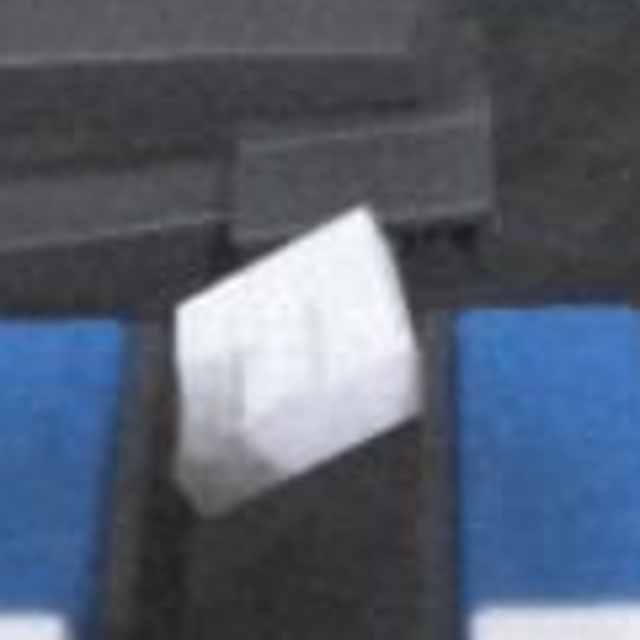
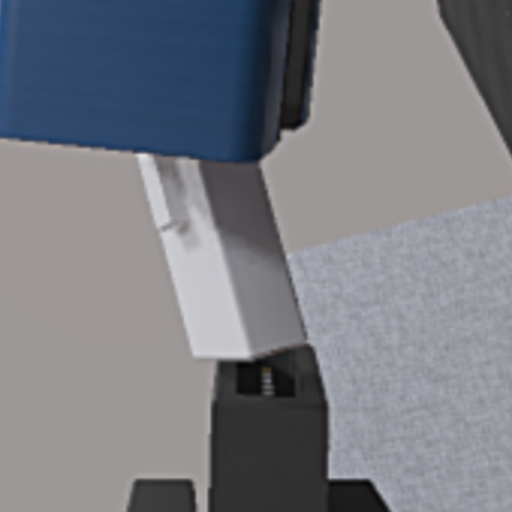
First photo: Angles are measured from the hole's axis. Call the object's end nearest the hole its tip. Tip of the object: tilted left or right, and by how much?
Left by 5.2°
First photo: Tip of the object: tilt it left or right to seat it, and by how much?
Right by 5.2°
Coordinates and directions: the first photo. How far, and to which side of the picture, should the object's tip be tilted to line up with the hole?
5.2° to the right
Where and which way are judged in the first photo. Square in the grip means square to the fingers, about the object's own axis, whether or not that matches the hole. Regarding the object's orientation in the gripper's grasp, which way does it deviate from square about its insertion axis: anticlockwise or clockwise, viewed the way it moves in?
Anticlockwise
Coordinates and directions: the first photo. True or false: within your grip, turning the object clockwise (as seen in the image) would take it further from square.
False
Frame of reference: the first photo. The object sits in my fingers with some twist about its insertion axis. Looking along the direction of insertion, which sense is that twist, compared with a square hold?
Counterclockwise
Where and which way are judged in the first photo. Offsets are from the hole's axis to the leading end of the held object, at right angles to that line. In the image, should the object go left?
No
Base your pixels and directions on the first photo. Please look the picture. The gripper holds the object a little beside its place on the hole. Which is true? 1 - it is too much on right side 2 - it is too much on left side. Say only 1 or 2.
2
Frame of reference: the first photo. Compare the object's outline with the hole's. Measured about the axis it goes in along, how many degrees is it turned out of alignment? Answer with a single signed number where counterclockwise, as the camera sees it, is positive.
+17.3 degrees
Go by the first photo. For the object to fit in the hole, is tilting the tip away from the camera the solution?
No
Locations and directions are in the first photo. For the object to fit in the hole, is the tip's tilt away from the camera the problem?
Yes
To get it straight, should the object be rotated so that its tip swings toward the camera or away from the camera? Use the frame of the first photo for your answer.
Toward the camera
